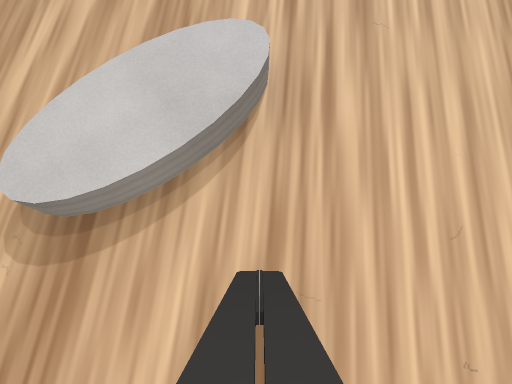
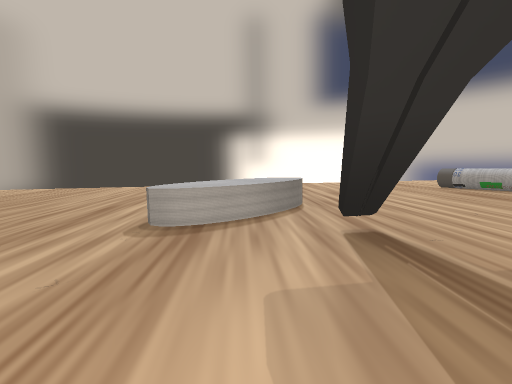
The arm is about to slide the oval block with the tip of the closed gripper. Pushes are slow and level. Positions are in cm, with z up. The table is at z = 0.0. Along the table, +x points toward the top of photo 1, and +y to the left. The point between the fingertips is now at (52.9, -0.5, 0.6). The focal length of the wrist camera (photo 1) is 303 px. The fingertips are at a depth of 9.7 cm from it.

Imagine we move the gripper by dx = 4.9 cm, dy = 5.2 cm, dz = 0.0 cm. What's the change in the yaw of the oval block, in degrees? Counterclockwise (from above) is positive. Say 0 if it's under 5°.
-25

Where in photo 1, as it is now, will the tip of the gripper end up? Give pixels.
(121, 141)

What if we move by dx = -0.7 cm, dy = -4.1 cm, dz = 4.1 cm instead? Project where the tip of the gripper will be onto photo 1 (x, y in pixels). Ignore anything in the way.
(483, 298)

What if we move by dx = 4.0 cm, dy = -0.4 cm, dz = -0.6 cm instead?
(269, 167)

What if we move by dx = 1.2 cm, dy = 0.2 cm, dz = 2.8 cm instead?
(251, 216)
